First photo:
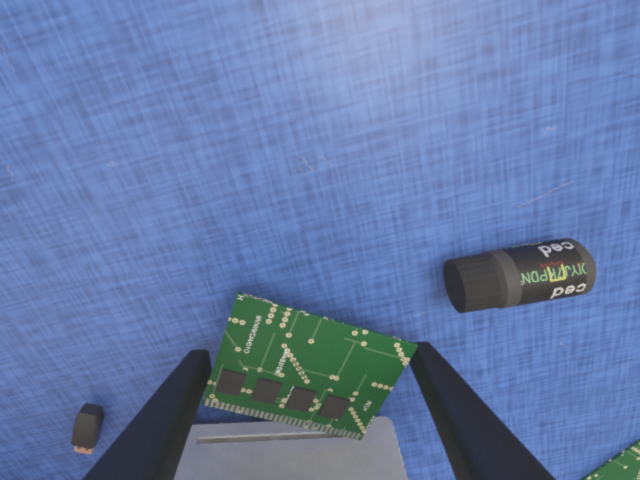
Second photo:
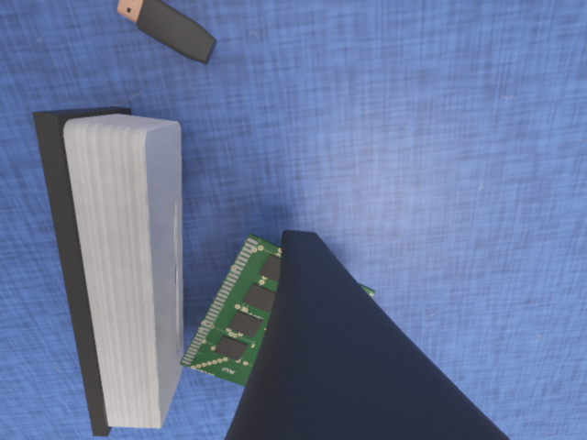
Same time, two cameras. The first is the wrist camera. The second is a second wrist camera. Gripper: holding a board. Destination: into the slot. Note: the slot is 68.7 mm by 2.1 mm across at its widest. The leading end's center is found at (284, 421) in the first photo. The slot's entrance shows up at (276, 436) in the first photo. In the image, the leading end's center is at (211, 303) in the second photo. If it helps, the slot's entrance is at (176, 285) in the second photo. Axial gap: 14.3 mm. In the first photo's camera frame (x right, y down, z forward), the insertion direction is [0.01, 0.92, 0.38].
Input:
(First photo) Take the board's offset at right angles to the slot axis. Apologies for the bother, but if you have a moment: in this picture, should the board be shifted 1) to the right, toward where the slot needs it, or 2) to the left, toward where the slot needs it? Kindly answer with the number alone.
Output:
2
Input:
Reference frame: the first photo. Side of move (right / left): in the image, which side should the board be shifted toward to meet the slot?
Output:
Left
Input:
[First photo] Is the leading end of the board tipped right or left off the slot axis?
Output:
Left
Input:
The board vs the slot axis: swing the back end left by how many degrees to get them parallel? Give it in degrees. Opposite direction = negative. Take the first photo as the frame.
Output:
+20.9
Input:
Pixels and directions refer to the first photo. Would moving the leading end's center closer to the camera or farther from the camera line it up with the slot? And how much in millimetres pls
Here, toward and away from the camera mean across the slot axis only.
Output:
5 mm farther
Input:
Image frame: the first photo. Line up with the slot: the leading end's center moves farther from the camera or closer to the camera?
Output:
Farther
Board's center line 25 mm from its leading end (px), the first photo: (304, 378)
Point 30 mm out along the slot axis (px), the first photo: (272, 385)
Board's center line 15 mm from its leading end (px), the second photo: (246, 318)
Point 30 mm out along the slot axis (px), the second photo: (253, 291)
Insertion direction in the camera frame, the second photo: [-0.99, -0.10, -0.09]
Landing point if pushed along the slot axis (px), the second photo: (173, 301)
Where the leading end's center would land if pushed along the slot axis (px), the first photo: (285, 445)
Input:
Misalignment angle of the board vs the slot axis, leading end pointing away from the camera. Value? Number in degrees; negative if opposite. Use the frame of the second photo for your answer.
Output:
-13.0
